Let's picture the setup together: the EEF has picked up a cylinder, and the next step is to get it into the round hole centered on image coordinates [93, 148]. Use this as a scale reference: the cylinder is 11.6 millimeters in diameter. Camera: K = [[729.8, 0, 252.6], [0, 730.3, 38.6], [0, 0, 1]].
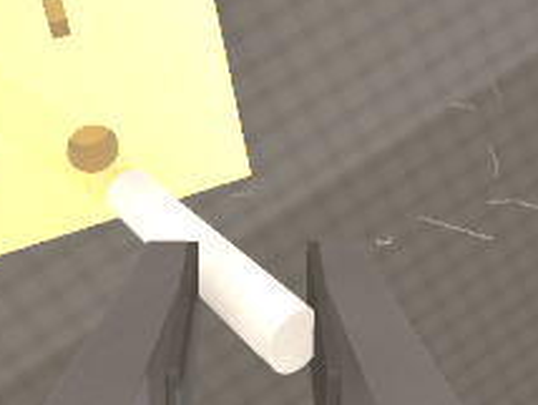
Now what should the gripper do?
Tilt the cylinder's back end 16.8 degrees left and 4.6 degrees to the near side, pivoting on its leading end. Move the cylinder 5.6 mm left and 12.9 mm to the near side. Then push it straight in.
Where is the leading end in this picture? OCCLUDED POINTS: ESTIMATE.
(129, 192)
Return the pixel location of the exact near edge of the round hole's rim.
(86, 125)
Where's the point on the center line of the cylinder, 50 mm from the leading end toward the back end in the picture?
(241, 292)
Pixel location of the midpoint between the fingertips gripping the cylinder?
(253, 287)
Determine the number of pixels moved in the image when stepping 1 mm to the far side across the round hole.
3.9
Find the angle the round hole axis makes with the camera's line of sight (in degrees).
21.7 degrees
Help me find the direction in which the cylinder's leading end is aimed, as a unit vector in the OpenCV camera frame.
[-0.56, -0.21, 0.80]
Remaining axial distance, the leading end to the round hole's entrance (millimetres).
1.9 mm
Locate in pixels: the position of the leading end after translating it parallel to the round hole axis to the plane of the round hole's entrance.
(128, 189)
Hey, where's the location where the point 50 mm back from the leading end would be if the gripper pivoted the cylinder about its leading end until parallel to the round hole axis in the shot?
(165, 308)
